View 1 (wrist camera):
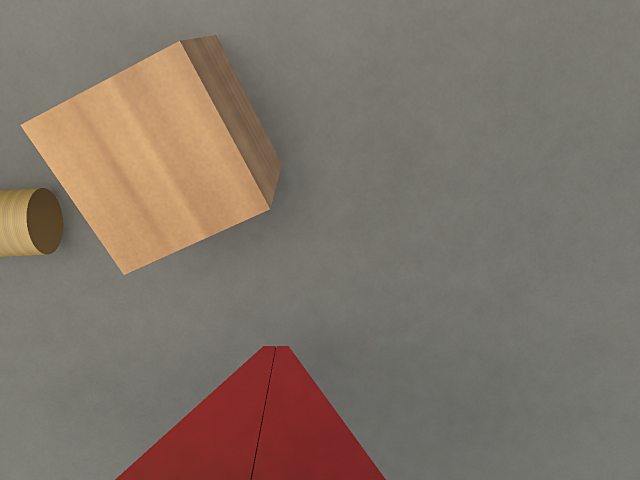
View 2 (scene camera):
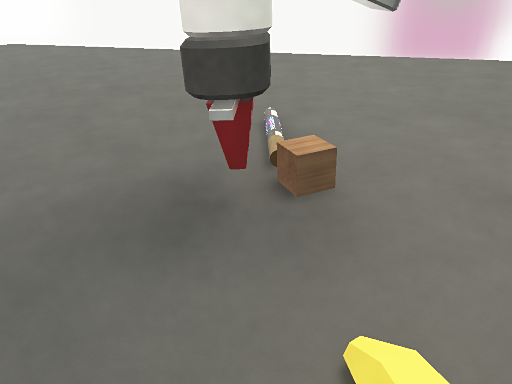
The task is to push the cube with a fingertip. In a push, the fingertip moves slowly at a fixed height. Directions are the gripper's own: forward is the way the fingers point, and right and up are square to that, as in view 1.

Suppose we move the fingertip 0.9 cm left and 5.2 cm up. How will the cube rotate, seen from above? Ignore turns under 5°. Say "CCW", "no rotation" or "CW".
CCW

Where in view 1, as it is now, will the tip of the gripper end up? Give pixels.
(226, 149)

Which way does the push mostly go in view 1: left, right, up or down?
up

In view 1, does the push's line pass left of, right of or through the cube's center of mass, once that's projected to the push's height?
Right of it

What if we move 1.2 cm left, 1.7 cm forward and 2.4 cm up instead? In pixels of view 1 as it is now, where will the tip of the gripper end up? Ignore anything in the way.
(233, 242)

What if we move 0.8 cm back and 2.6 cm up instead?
(270, 282)

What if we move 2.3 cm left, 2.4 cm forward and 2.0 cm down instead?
(208, 368)
